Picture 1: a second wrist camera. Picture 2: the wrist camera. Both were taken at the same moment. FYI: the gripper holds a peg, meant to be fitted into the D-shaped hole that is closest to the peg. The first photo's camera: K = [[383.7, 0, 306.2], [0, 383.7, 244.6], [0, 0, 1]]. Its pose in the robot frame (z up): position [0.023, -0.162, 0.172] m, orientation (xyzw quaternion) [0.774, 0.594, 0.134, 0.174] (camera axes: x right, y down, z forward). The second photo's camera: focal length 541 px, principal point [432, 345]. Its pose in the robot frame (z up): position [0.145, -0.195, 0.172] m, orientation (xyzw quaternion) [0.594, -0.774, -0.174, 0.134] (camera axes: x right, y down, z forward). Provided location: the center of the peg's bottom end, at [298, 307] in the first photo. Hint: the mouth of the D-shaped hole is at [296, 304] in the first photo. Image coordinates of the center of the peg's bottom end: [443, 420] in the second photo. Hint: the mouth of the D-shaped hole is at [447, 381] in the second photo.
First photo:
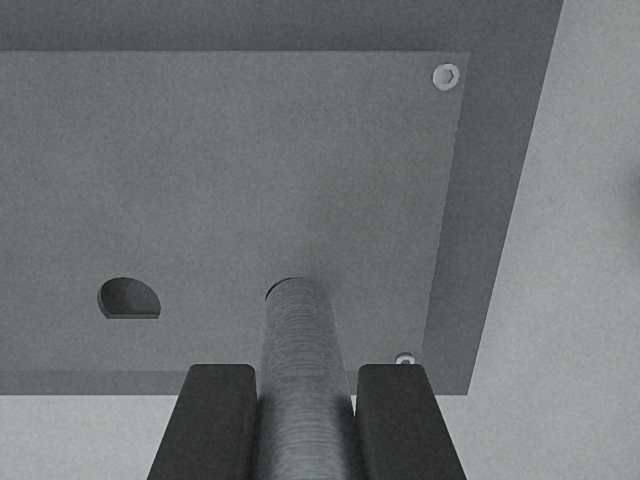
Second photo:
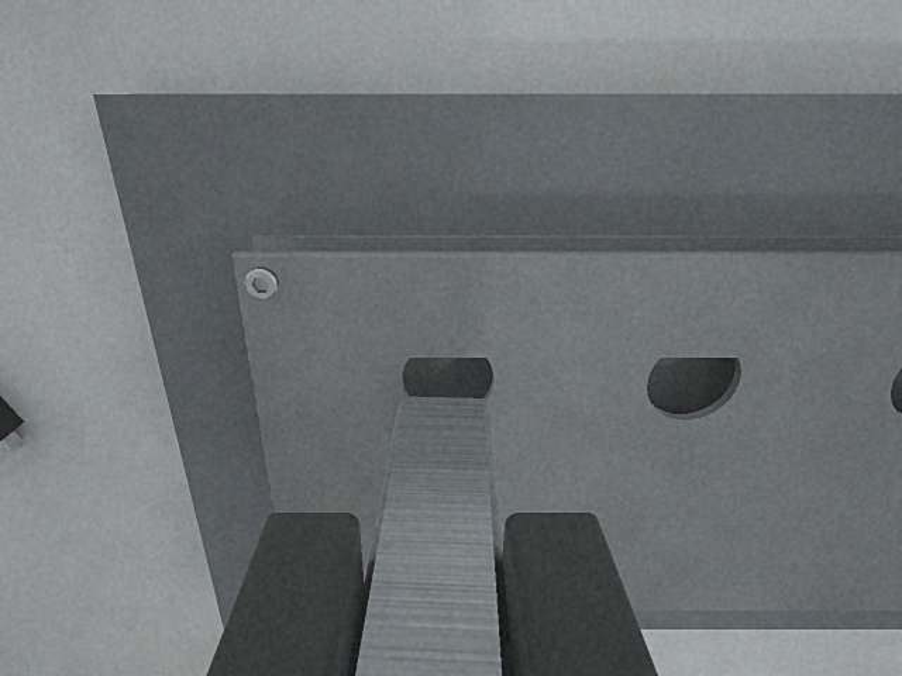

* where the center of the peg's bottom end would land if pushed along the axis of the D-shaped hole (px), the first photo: [299, 292]
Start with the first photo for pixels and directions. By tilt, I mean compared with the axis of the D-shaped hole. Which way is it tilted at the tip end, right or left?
left
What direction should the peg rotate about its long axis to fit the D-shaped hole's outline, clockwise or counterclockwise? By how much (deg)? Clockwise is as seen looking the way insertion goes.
0 degrees
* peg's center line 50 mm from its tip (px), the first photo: [307, 464]
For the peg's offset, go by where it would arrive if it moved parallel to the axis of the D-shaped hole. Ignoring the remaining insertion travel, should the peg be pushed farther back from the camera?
Yes.
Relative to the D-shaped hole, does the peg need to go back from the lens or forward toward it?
Back from the lens, 5 mm.
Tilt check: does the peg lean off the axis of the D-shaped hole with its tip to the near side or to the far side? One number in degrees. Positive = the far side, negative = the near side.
2
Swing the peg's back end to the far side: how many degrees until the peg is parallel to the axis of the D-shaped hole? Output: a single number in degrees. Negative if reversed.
2
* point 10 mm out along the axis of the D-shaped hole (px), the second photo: [449, 405]
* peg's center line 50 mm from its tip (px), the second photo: [431, 654]
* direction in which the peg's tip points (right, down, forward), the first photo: [-0.05, -0.40, 0.92]
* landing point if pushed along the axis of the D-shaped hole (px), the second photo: [442, 399]
